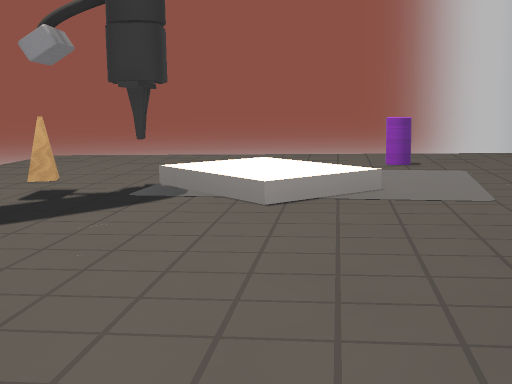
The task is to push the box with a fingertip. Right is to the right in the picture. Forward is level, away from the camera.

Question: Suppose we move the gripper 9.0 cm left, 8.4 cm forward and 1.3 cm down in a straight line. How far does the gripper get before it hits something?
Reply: All the way
